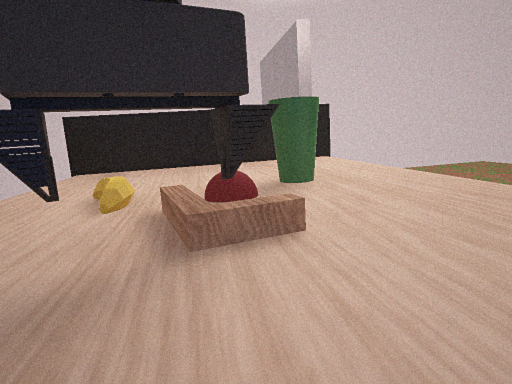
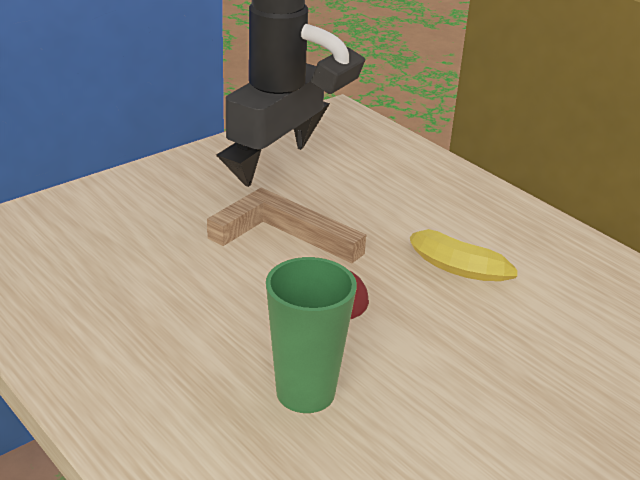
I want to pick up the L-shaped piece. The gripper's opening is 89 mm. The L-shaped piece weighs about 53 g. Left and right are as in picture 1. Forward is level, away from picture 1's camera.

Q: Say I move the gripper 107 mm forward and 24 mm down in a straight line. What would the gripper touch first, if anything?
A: Nothing
